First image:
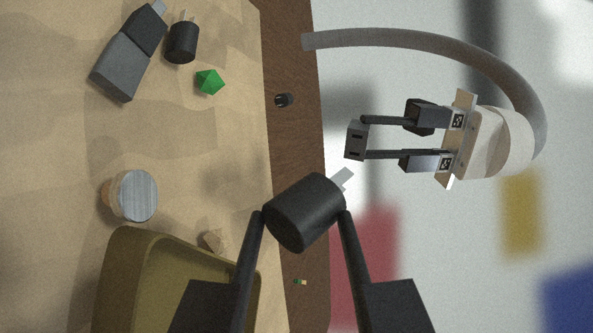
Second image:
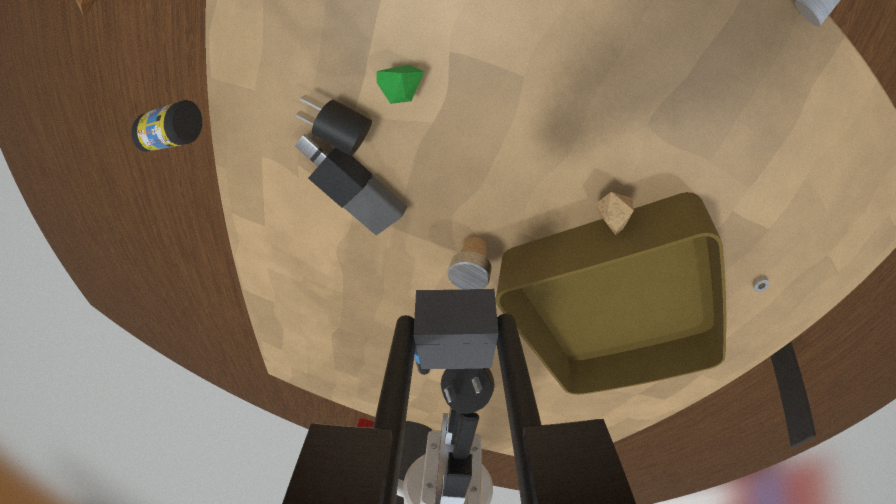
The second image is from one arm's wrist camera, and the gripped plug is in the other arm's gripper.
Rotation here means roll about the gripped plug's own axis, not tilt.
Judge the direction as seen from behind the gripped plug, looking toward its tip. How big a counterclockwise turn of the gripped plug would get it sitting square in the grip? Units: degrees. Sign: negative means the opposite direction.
15.2
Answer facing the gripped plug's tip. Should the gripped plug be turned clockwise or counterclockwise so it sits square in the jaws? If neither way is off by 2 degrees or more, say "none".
clockwise
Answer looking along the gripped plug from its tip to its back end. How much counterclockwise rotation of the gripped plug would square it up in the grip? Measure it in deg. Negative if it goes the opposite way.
-15.2
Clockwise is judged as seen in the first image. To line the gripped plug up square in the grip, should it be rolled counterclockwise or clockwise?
counterclockwise
